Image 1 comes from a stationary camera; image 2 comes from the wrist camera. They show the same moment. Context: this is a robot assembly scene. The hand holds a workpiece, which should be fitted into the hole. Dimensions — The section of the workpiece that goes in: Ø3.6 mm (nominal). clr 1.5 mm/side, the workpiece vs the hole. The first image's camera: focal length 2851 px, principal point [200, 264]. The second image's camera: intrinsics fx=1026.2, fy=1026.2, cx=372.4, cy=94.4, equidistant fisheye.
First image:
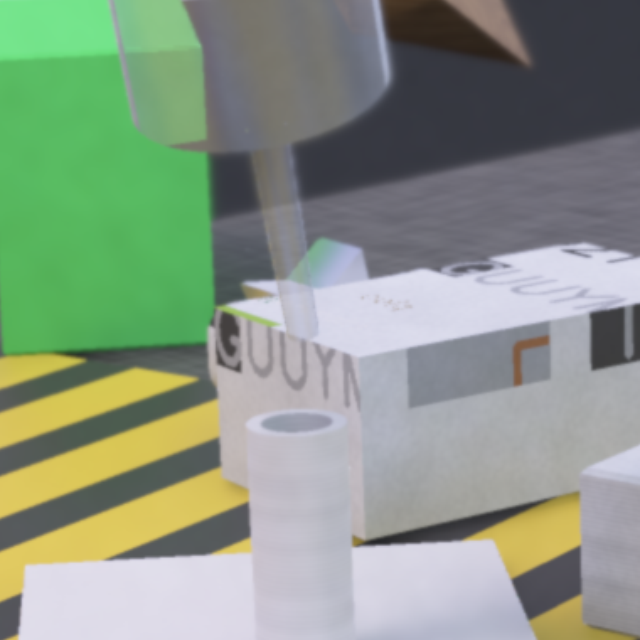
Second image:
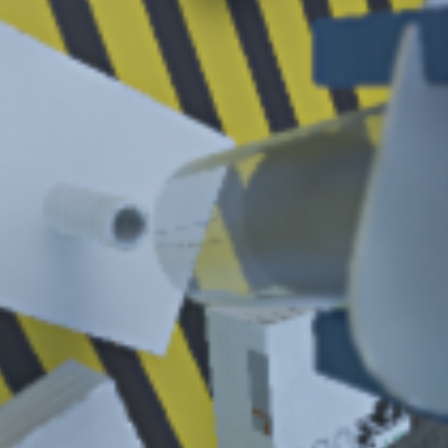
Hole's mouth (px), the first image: [296, 422]
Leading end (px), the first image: [303, 333]
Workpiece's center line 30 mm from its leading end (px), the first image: [248, 29]
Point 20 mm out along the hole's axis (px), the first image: [287, 203]
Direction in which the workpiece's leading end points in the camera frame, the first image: [0.17, 0.87, 0.46]
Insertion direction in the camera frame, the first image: [0.05, 0.98, 0.21]
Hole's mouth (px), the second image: [128, 225]
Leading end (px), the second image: [158, 240]
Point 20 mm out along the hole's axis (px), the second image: [198, 243]
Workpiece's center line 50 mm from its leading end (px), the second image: [314, 216]
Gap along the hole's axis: 8 mm
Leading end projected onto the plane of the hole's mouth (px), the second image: [132, 232]
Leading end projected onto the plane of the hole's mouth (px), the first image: [306, 418]
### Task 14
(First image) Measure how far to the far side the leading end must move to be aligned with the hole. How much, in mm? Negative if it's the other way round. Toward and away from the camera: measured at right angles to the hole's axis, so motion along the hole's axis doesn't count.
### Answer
-1
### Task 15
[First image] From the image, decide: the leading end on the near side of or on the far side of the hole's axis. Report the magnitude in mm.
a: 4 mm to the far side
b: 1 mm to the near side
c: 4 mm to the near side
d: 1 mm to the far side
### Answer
d
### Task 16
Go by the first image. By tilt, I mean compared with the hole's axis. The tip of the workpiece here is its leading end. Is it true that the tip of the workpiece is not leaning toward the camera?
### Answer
Yes
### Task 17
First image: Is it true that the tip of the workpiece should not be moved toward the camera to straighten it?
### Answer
No
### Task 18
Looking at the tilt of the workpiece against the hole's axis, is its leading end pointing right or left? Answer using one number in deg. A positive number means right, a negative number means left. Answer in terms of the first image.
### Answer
7
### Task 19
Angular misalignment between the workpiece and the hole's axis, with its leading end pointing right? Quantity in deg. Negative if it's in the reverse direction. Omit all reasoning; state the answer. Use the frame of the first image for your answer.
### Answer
7
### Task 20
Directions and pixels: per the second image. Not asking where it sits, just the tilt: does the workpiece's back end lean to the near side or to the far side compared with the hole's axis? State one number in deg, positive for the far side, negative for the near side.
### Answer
-15
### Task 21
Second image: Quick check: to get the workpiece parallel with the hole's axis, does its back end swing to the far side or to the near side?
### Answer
Far side
